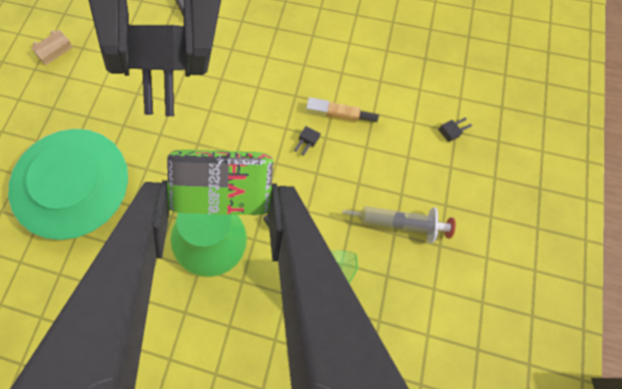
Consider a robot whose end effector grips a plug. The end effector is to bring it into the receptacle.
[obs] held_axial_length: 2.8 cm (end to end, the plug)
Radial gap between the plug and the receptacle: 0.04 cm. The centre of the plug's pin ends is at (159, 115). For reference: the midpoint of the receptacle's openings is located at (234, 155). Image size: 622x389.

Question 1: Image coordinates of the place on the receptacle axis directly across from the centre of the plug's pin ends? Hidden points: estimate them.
(236, 123)

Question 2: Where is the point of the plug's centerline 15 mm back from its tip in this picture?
(157, 67)

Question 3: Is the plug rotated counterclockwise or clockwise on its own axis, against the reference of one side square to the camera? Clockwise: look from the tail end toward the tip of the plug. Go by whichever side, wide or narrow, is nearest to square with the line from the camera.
clockwise

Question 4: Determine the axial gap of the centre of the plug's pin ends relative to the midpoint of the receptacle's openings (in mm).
10.5

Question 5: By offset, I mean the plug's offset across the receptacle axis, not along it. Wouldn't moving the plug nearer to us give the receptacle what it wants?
Yes

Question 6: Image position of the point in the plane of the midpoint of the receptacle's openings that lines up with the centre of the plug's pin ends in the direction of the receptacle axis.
(159, 146)

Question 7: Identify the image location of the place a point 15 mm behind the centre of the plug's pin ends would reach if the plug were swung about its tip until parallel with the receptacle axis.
(157, 68)

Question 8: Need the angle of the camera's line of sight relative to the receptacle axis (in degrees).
75.5

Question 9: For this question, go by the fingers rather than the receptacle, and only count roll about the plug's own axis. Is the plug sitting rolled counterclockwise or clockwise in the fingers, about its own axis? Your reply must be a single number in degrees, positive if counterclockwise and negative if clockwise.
-29.4

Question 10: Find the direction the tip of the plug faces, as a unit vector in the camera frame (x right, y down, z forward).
[-0.02, 0.93, 0.37]

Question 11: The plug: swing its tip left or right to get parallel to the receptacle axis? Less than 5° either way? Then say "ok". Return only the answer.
ok

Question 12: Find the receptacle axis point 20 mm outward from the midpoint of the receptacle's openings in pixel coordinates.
(237, 91)

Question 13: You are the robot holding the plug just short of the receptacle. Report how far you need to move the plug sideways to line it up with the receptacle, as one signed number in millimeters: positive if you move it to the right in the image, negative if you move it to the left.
+24.9 mm

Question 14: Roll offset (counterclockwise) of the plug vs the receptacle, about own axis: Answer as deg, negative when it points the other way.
-21.9

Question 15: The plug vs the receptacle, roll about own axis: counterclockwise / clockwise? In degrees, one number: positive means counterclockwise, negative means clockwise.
-21.9
